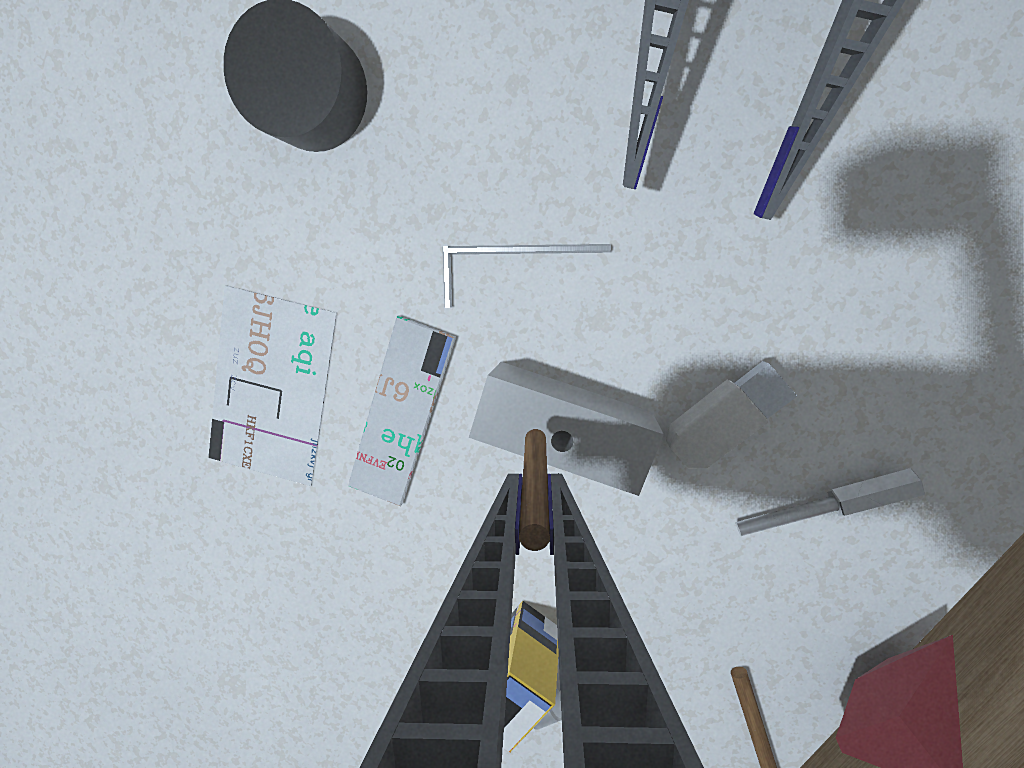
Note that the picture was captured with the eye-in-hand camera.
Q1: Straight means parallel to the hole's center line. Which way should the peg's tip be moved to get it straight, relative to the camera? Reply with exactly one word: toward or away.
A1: away
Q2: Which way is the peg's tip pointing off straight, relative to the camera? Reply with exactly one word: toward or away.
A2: toward
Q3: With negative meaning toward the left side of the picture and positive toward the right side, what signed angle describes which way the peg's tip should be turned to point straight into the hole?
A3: +6°
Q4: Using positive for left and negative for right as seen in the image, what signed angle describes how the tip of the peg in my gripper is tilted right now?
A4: 6°
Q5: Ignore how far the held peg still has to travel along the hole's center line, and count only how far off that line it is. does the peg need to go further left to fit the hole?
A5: no
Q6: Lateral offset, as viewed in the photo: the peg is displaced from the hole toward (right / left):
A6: Left
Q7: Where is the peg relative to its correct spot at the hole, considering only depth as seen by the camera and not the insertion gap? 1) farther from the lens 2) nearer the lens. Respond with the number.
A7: 2
